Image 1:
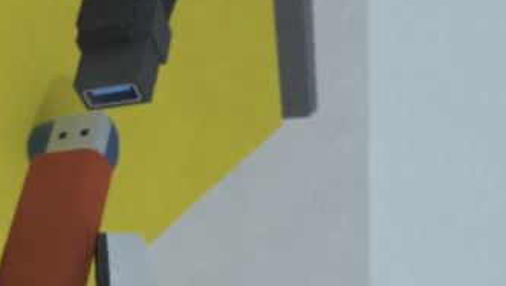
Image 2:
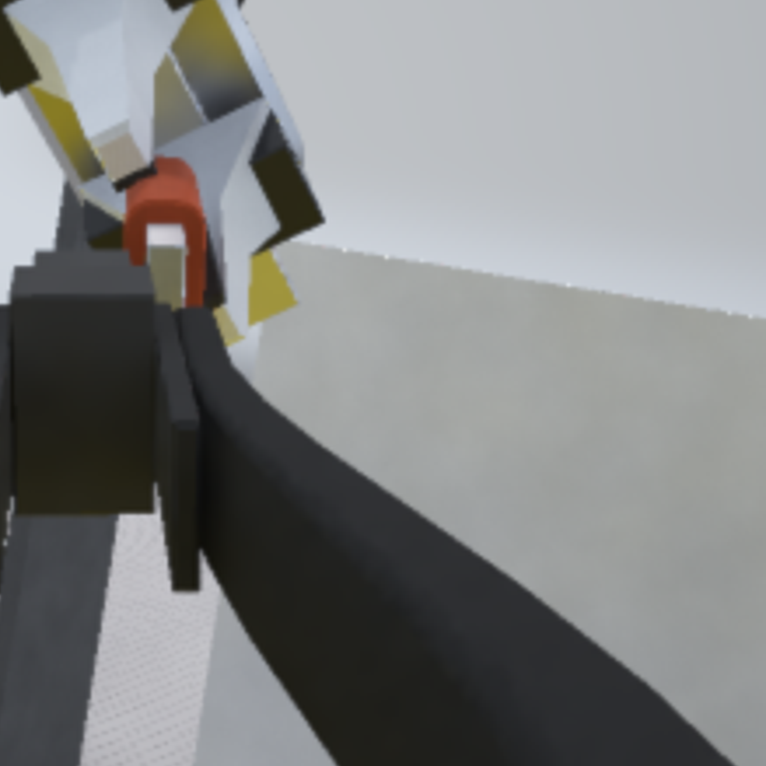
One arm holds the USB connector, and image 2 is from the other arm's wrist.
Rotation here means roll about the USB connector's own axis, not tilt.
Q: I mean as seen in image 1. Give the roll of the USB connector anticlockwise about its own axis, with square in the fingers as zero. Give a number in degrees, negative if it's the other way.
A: 29
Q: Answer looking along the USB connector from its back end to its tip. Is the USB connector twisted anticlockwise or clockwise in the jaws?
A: anticlockwise
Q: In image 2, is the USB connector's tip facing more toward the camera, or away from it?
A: toward
